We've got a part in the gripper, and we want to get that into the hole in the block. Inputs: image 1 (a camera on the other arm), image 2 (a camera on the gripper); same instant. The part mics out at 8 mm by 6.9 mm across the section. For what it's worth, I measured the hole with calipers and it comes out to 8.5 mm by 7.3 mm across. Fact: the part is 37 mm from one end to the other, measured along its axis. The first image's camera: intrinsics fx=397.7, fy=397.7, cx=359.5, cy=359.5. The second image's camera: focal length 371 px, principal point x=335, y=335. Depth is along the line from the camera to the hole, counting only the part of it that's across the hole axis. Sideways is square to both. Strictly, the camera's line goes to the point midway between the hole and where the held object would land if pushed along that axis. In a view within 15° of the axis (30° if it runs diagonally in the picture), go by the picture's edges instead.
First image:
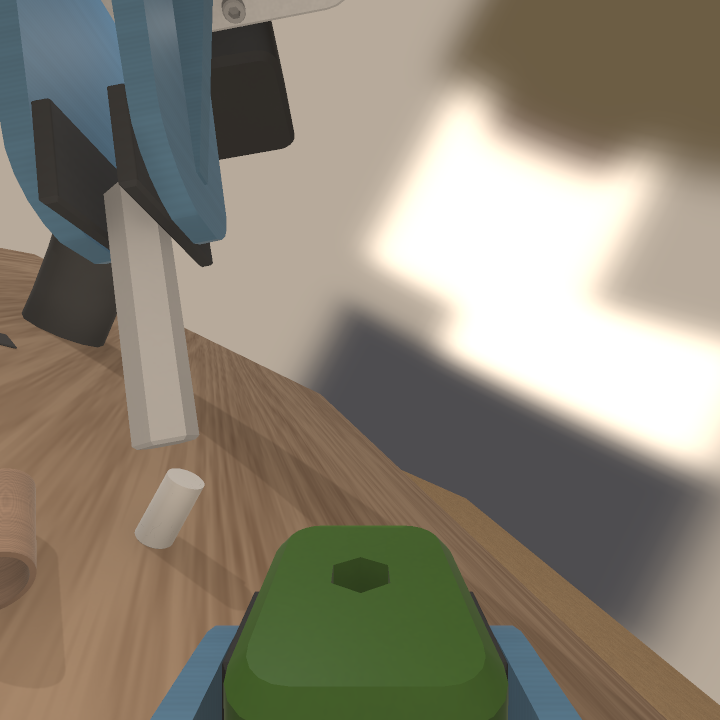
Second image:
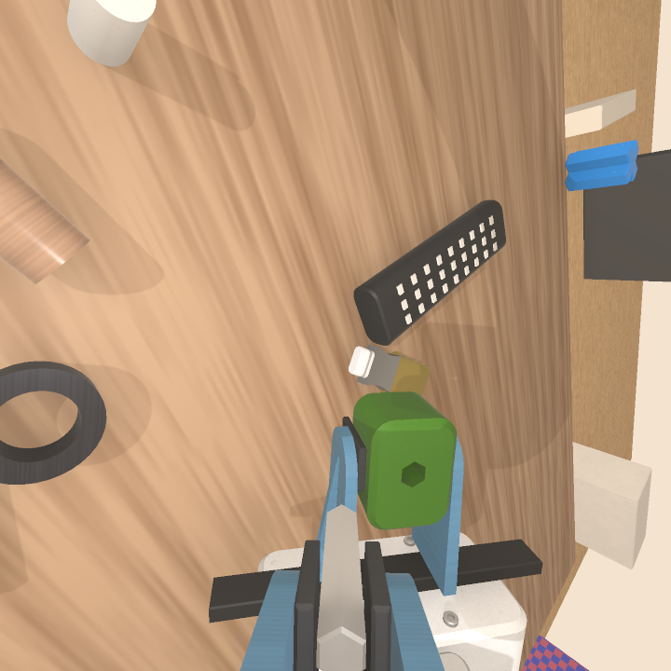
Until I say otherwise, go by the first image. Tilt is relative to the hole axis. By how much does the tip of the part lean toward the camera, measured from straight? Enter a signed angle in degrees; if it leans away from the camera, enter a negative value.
13°
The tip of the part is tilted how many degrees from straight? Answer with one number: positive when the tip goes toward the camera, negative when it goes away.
+13°
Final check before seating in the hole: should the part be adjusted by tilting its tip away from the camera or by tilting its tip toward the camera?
It should be adjusted by tilting its tip 13° away from the camera.
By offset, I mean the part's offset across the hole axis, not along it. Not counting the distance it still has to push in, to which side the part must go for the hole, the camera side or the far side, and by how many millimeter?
To the camera side, 6.5 mm.
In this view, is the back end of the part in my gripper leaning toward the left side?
Yes
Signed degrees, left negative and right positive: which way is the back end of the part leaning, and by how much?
-9°
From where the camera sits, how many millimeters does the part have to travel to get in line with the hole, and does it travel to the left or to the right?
24.3 mm, to the right
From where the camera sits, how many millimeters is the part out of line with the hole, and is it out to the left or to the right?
24.3 mm, to the left
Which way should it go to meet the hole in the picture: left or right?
Right
